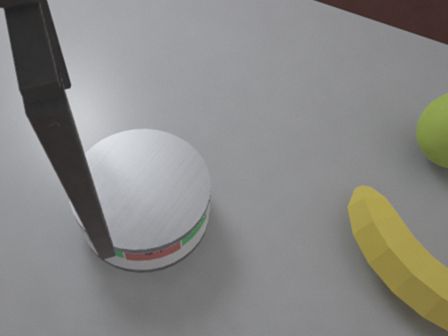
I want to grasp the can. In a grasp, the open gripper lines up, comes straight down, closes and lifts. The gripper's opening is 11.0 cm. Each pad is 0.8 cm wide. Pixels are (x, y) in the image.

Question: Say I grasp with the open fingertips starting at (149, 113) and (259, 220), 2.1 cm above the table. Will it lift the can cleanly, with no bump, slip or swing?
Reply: No.
